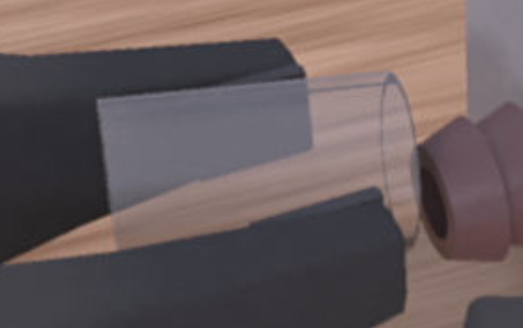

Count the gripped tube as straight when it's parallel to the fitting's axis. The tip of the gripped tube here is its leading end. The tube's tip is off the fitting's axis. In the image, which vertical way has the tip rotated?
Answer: Down

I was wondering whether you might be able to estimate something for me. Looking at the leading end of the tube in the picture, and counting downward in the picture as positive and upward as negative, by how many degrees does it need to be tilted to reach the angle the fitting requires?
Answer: -10°

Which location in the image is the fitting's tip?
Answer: (432, 203)

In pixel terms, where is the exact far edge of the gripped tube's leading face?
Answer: (382, 169)

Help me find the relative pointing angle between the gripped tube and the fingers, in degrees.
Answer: 10 degrees

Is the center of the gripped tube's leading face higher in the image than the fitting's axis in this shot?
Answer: yes

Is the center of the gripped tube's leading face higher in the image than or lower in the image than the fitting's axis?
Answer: higher

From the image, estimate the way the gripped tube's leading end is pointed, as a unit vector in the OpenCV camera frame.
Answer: [0.97, -0.13, 0.19]

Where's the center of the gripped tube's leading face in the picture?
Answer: (399, 162)

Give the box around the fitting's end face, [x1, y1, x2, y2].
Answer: [410, 145, 456, 260]

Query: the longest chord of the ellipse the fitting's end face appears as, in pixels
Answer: 119 px

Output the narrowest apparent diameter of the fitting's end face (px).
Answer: 34 px

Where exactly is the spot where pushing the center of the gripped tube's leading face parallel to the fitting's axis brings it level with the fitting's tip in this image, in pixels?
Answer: (423, 155)

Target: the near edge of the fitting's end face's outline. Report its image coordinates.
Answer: (450, 199)

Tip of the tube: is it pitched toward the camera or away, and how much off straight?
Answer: Toward, 4°

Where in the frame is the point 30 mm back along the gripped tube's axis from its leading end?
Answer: (127, 192)
